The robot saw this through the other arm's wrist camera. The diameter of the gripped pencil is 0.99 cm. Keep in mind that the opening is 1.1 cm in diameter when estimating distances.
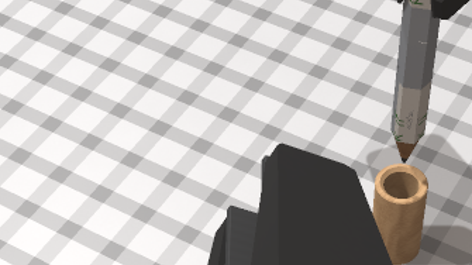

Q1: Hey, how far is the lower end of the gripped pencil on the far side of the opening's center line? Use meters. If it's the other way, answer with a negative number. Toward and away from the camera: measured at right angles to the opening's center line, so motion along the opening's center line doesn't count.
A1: 0.0001

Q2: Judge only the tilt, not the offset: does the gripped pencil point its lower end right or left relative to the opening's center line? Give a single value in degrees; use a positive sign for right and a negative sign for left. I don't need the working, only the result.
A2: -0.4
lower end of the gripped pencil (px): [404, 162]
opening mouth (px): [401, 182]
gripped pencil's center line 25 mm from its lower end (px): [411, 102]
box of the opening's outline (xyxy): [383, 169, 419, 196]
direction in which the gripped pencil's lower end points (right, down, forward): [0.01, 0.63, 0.78]
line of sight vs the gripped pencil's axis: 41.8°
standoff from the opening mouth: 0.0095 m
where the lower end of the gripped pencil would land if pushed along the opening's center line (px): [401, 182]
